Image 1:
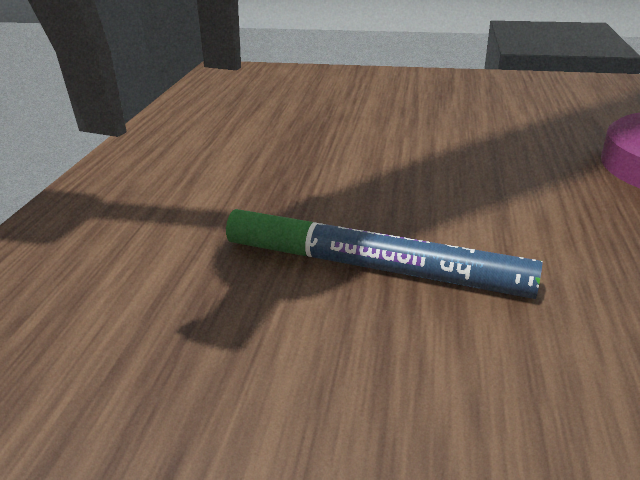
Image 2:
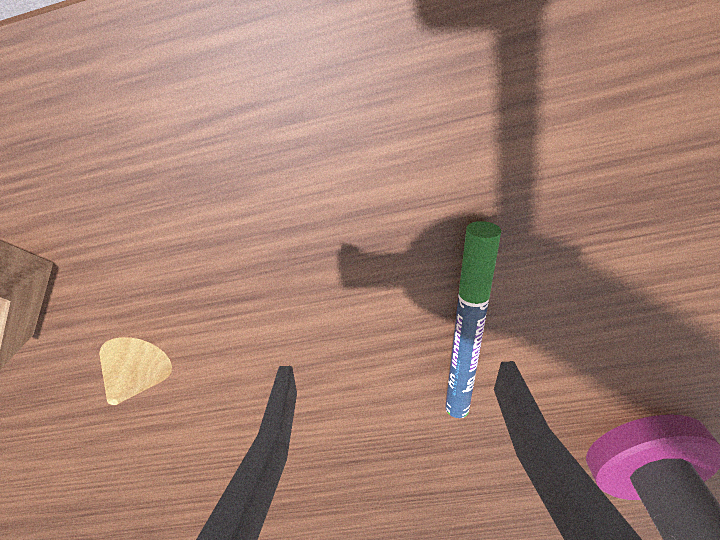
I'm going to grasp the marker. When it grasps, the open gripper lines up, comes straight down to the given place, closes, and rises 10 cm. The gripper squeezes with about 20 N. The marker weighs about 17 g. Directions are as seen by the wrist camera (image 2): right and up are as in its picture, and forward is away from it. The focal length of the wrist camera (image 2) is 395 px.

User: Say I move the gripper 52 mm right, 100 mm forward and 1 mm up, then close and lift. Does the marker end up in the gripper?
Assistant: Yes.
